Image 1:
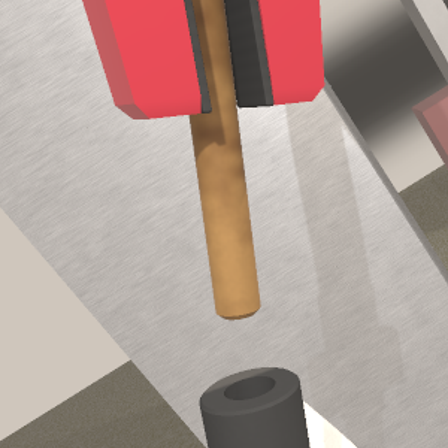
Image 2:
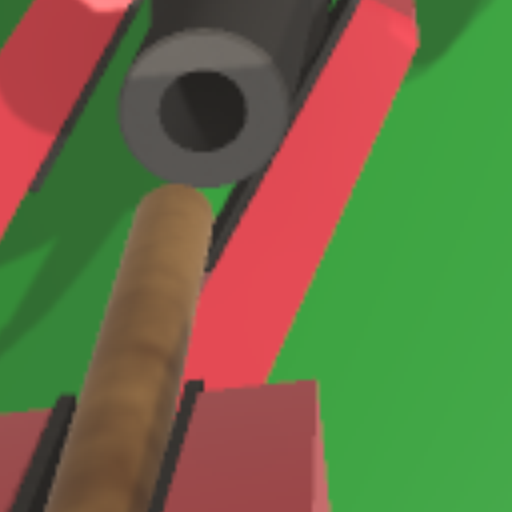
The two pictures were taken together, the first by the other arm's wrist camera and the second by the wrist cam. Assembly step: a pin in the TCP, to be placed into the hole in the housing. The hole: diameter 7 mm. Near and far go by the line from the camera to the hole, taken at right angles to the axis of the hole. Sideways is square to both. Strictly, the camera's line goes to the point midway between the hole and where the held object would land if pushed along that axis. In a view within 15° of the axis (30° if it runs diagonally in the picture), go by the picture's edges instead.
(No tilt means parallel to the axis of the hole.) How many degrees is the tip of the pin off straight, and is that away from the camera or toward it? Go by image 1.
2°, toward the camera
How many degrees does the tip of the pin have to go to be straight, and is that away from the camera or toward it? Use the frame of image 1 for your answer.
2°, away from the camera
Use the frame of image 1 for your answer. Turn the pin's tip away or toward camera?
away
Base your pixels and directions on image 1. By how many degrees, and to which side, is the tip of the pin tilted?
2° to the left
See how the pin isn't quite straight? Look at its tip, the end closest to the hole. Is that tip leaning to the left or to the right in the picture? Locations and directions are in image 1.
Left
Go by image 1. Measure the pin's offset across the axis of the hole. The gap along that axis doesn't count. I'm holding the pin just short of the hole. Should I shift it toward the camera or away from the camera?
I should shift it away from the camera.
